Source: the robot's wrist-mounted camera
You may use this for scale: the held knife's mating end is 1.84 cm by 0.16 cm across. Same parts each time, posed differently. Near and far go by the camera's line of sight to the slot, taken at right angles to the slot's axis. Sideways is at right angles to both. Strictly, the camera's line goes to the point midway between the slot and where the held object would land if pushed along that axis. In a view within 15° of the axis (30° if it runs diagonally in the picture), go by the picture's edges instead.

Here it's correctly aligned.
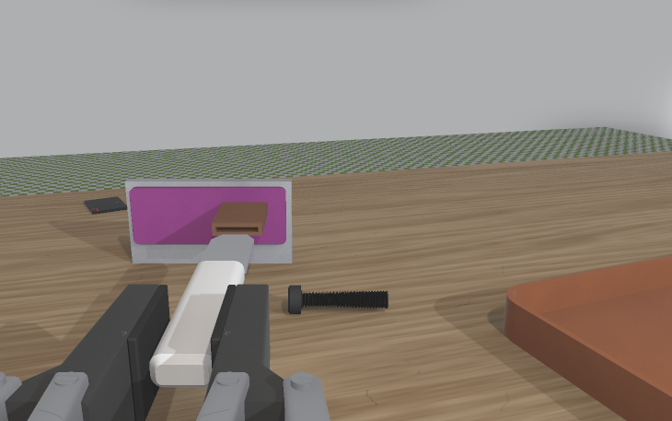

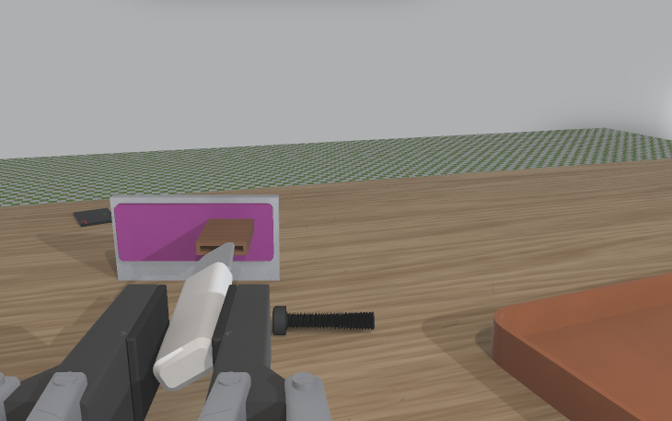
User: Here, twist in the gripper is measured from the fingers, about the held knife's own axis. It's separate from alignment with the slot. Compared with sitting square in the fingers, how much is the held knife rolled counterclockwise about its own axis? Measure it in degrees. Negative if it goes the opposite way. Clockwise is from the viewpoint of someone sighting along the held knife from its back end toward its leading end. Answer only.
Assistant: 29
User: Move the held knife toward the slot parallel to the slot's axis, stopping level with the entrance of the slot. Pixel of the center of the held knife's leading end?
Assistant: x=217, y=247

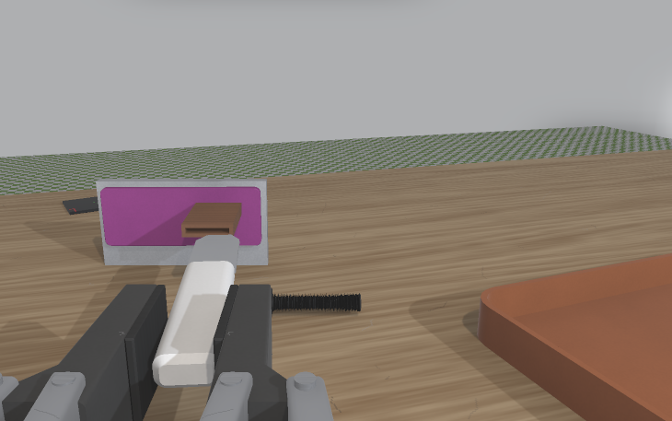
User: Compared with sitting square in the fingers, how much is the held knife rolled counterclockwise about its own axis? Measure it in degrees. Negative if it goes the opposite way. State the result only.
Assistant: 0
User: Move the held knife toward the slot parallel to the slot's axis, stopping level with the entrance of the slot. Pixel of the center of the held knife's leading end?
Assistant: x=219, y=234

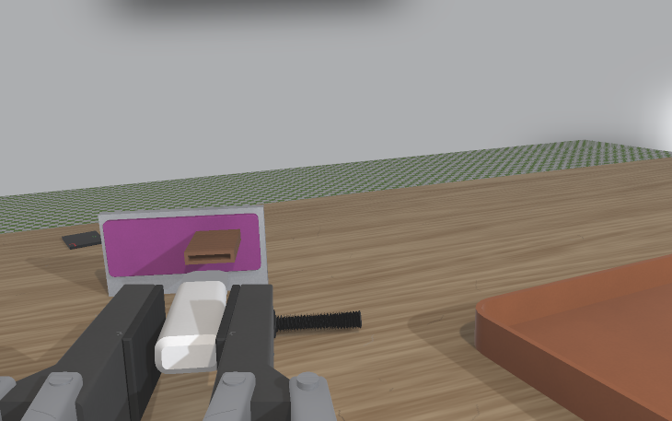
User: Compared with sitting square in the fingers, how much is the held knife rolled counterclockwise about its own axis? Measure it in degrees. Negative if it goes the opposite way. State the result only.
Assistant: 1
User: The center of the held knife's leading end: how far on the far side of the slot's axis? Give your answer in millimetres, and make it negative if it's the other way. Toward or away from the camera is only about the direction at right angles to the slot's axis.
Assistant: 3.2
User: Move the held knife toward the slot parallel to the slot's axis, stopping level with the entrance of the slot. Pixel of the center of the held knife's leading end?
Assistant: x=209, y=264

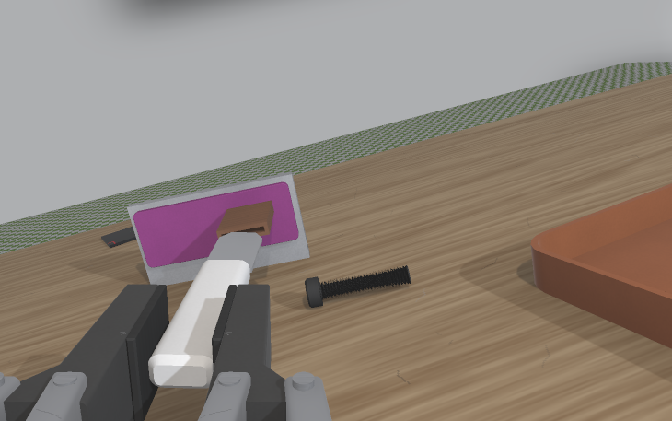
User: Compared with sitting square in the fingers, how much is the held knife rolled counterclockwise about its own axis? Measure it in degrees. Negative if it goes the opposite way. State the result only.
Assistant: 0
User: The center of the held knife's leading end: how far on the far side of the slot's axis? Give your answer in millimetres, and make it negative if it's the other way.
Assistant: -0.1
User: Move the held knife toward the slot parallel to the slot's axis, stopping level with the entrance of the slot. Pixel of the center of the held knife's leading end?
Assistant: x=243, y=232

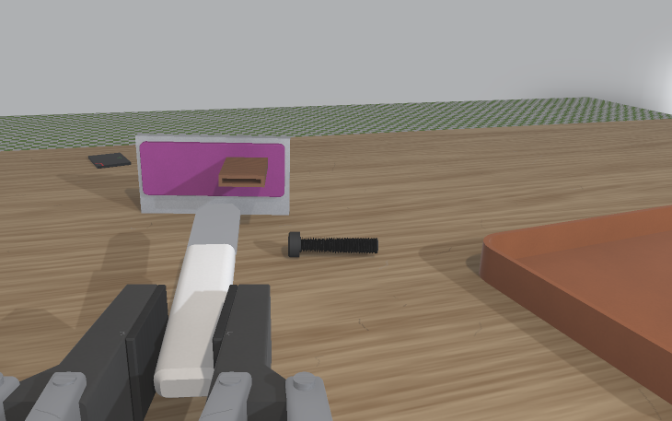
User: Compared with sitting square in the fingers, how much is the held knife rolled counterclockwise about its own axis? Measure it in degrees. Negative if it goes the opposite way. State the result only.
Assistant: 0
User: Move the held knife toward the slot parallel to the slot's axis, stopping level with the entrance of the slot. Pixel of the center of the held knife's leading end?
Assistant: x=229, y=178

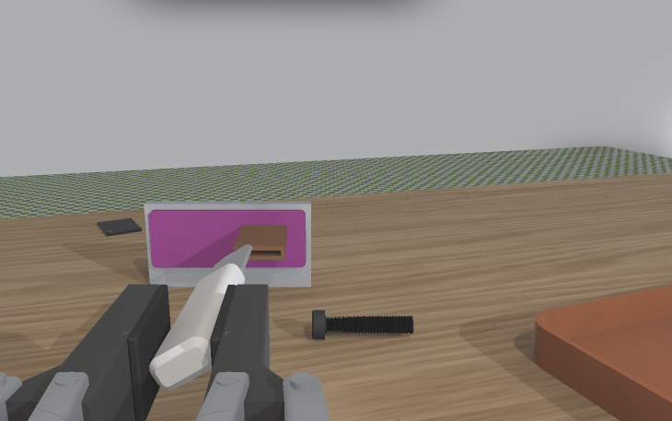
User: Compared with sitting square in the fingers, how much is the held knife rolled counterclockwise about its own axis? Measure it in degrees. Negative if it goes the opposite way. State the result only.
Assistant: 31
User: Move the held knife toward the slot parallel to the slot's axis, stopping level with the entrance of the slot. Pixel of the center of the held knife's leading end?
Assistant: x=236, y=249

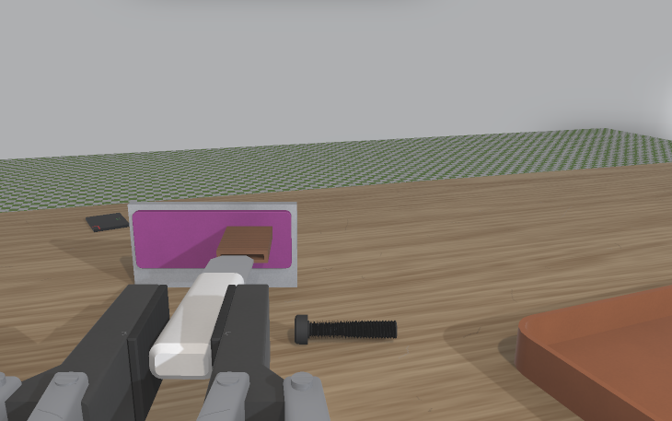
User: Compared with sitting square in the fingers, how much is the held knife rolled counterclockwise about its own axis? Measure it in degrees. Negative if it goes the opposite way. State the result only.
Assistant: 0
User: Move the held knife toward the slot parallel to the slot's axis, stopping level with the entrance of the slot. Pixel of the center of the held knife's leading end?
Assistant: x=234, y=256
